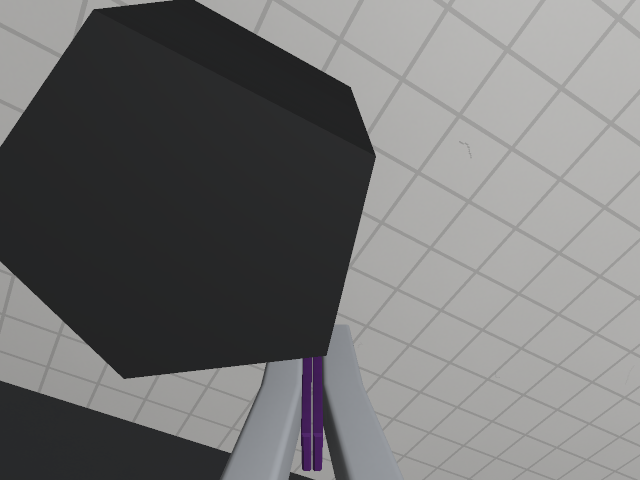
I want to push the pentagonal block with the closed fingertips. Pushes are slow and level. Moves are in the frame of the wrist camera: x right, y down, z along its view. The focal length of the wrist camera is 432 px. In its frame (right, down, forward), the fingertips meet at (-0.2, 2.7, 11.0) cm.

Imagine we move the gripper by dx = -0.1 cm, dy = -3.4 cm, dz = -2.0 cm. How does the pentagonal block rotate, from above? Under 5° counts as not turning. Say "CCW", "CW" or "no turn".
CCW
